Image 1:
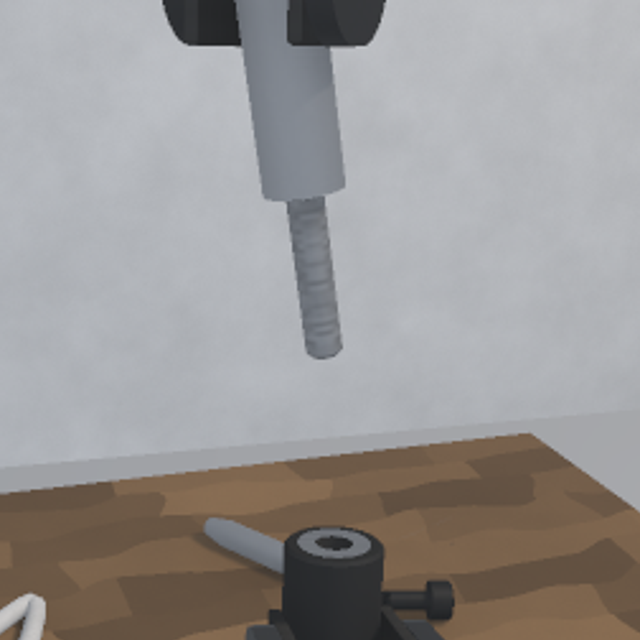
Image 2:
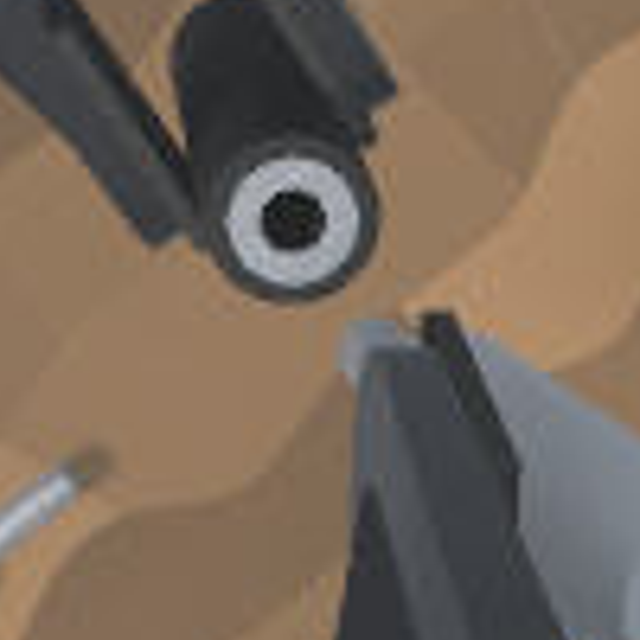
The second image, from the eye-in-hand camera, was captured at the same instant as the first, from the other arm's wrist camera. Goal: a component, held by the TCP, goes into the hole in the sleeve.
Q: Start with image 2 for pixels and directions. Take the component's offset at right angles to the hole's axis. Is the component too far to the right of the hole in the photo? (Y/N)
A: Y
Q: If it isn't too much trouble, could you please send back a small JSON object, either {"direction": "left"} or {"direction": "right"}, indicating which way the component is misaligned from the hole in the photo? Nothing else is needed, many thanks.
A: {"direction": "right"}
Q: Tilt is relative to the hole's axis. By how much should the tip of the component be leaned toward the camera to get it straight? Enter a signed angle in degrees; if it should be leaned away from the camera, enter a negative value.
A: 7°
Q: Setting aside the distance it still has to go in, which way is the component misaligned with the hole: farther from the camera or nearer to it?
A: Farther
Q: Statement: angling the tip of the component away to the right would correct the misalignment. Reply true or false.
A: true
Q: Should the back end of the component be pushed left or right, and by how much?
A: Left, 9°
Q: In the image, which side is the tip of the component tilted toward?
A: Left
